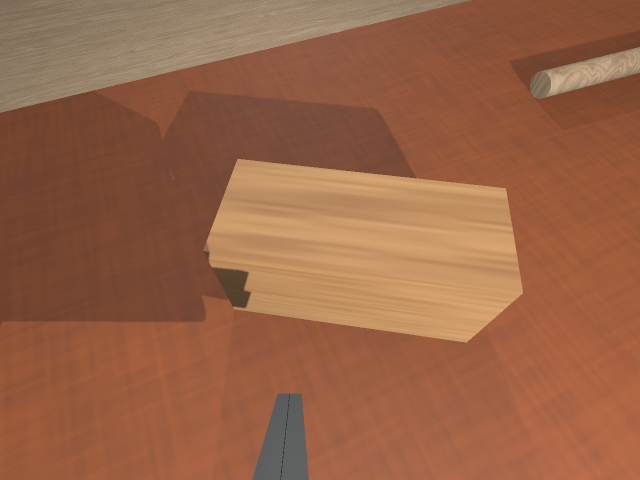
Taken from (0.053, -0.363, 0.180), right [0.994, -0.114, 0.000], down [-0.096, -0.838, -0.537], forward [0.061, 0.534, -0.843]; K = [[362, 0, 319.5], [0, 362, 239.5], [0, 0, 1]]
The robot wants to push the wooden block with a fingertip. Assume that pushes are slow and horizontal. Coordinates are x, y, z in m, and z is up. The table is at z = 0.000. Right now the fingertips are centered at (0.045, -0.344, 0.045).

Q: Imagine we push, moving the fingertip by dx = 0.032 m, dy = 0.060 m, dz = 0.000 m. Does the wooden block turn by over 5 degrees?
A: No

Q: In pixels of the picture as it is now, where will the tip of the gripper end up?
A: (354, 249)

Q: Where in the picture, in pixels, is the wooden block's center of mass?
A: (356, 254)

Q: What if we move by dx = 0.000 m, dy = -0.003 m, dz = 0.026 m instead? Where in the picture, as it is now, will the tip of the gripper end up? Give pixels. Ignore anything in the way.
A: (285, 405)

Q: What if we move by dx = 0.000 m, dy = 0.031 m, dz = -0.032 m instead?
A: (290, 344)

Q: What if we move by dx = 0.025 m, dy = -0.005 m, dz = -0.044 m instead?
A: (354, 427)
